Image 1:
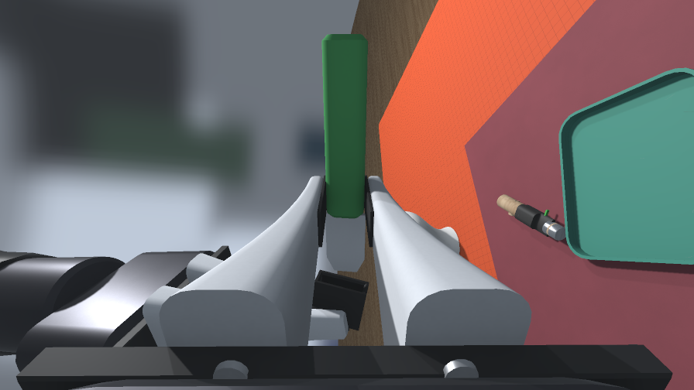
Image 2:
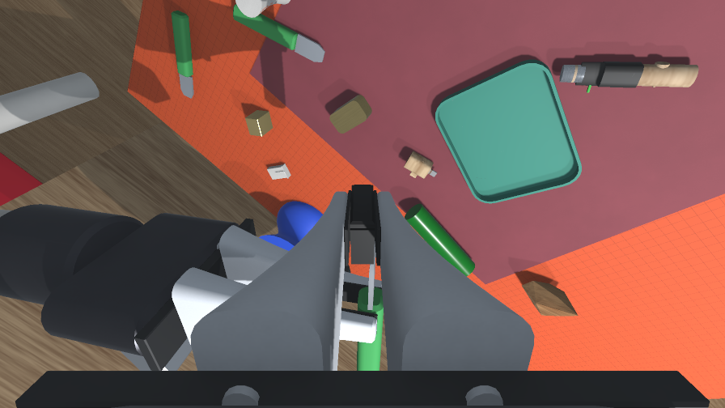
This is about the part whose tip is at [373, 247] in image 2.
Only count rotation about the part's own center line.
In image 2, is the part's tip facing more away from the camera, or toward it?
Toward

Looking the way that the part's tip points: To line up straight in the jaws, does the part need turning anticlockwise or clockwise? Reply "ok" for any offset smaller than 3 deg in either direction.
Anticlockwise

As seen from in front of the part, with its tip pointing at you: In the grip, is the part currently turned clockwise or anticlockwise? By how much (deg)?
Anticlockwise, 7 deg
